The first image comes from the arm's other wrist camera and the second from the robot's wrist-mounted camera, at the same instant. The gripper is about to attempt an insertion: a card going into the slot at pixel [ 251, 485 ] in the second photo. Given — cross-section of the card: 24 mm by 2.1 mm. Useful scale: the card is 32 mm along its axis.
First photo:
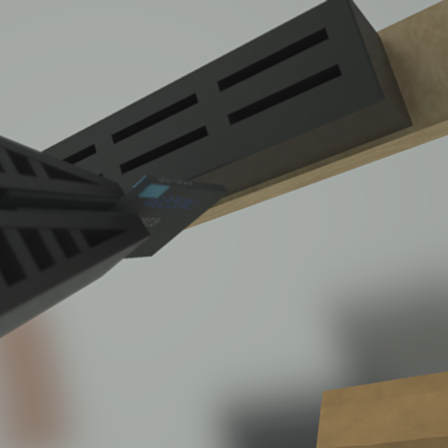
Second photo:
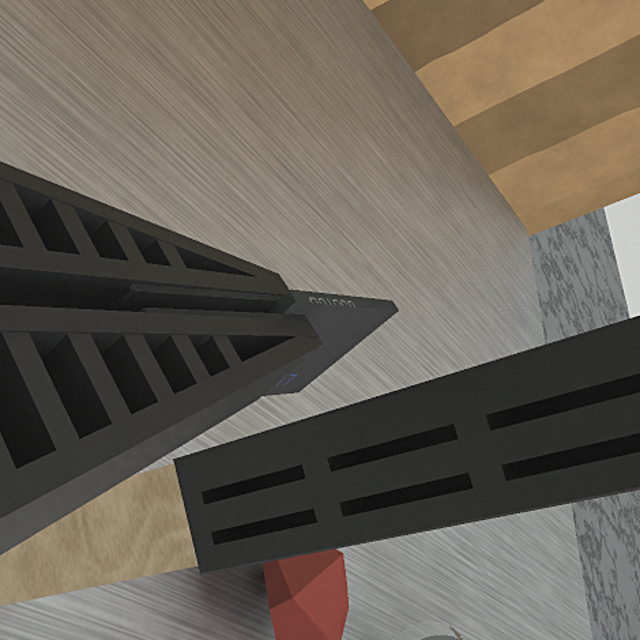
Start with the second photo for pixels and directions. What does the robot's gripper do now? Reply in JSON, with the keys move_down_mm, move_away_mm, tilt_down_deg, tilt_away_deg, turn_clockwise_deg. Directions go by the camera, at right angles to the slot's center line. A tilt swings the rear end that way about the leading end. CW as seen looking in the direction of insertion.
{"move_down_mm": 21.6, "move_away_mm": 25.4, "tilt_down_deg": 0, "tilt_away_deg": 0, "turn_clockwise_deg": 19}
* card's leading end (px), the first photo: (186, 222)
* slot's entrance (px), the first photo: (281, 96)
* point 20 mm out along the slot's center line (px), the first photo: (244, 75)
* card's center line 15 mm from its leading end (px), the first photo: (151, 222)
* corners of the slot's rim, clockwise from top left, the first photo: (227, 114), (337, 63), (342, 75), (230, 125)
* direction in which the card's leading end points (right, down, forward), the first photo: [0.58, -0.01, 0.81]
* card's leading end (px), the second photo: (344, 348)
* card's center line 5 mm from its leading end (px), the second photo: (329, 348)
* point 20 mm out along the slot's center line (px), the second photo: (182, 503)
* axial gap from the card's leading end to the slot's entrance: 2 mm
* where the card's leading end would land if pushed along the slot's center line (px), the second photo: (349, 348)
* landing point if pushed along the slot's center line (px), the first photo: (190, 222)
